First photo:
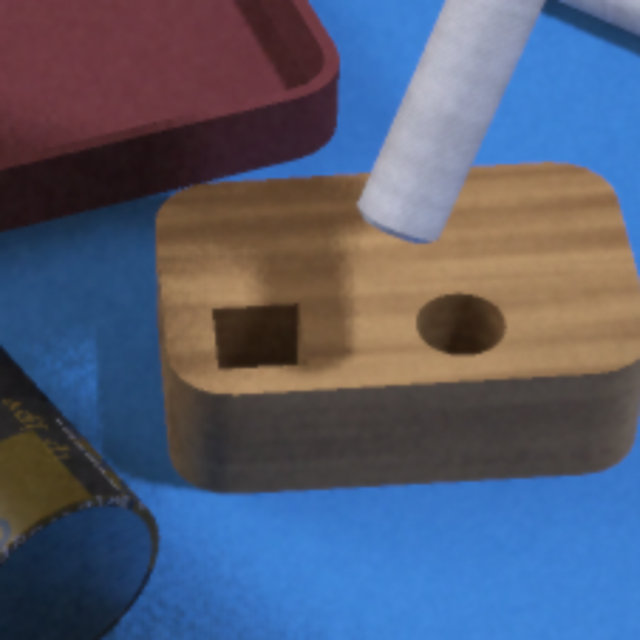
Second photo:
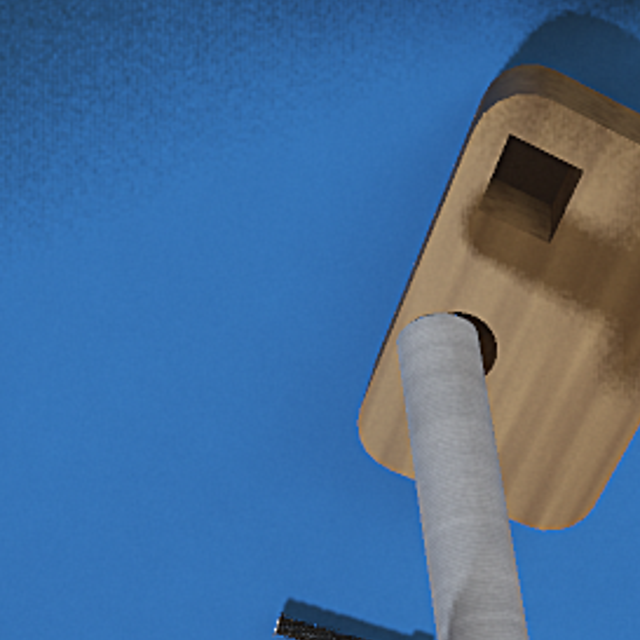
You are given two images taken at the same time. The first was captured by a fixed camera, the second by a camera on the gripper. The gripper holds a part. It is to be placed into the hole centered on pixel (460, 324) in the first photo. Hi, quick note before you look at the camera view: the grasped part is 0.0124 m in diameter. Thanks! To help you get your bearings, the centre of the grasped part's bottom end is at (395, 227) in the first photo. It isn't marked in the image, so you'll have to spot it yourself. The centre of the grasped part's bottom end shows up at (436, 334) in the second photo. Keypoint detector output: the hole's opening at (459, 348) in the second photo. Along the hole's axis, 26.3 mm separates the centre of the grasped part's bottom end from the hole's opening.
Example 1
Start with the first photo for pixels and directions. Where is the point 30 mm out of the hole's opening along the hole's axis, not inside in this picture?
(474, 172)

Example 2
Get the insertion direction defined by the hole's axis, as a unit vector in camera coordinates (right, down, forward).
[0.07, 0.68, 0.73]

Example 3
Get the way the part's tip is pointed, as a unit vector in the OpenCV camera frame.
[-0.33, 0.86, 0.38]

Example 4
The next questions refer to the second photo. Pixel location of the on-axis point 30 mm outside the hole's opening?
(445, 425)

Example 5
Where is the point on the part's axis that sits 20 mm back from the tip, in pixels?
(453, 446)

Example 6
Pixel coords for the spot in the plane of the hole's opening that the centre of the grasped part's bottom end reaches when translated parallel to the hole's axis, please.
(450, 273)

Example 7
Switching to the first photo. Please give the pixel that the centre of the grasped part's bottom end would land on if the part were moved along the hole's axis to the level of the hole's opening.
(387, 359)

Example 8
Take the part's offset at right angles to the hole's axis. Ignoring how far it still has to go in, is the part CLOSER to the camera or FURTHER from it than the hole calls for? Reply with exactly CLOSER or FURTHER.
CLOSER

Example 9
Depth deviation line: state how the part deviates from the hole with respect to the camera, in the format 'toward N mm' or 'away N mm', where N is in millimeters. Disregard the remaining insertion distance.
toward 8.5 mm

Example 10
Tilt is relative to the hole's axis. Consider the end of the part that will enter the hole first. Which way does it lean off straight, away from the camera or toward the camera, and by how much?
Toward the camera, 27.7°

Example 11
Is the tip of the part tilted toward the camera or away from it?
toward

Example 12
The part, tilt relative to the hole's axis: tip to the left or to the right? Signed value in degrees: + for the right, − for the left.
-19.0

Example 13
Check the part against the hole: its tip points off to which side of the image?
Left

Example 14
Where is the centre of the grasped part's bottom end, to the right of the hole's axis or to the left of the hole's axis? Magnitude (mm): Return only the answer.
10.4 mm left

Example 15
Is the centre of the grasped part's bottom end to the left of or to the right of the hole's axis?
left

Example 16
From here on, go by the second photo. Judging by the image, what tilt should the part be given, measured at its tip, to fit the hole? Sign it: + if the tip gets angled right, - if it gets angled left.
16.9°

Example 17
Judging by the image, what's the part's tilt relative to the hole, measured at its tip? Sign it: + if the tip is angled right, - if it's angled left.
-16.9°
